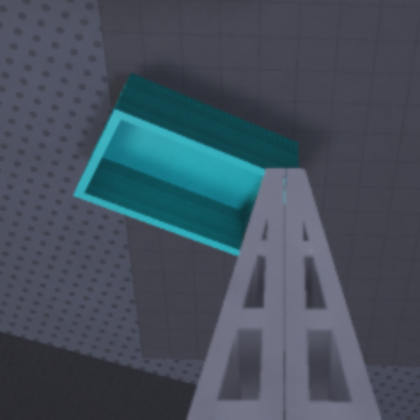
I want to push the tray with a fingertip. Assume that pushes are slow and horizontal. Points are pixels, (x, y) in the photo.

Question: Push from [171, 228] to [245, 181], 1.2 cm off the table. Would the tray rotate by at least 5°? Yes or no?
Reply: Yes
